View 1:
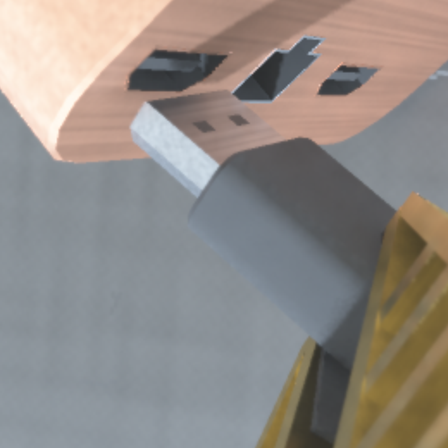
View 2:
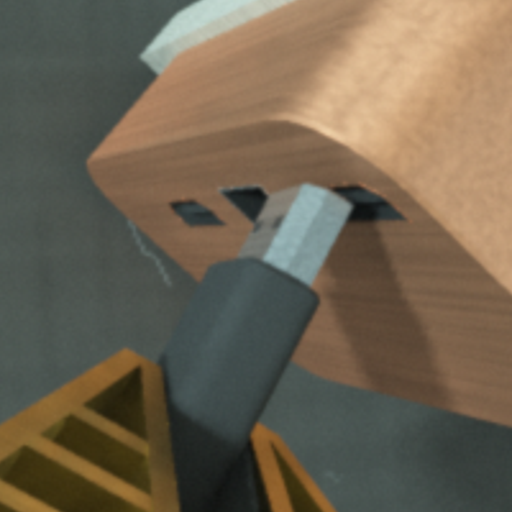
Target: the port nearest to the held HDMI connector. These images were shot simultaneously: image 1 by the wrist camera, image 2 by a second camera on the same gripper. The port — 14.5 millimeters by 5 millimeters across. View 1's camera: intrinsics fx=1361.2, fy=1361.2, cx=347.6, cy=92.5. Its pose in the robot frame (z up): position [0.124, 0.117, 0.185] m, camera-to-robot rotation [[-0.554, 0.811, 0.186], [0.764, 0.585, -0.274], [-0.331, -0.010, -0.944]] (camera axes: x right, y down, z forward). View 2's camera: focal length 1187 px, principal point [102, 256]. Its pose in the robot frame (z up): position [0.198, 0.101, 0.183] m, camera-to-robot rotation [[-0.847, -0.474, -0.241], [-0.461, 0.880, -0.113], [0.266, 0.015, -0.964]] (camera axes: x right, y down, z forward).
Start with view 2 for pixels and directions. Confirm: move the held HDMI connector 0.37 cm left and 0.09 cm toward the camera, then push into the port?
No. That move goes the wrong way. Swing the held HDMI connector's tail end 10° left and 3° toward the camera, pivoting on its tip. Twist it 6° clockwise, as seen from its tail end. Move the held HDMI connector 0.37 cm right and 0.09 cm toward the camera. Then push it straight in.
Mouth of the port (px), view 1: [174, 71]
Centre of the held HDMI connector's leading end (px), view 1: [173, 113]
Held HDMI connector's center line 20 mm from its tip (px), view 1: [342, 259]
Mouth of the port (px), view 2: [352, 204]
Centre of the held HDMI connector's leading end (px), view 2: [307, 198]
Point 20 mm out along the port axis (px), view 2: [224, 364]
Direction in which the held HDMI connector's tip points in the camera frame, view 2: [0.48, -0.87, 0.13]
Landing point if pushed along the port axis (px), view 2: [319, 183]
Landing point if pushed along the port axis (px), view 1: [160, 96]
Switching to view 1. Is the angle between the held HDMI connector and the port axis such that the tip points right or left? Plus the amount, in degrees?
Left, 10°
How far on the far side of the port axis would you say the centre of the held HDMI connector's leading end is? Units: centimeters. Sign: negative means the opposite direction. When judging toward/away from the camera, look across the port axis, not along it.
0.30
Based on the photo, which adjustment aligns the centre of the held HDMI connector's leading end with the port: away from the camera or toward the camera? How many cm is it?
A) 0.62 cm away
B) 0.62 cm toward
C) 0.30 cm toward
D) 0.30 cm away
C
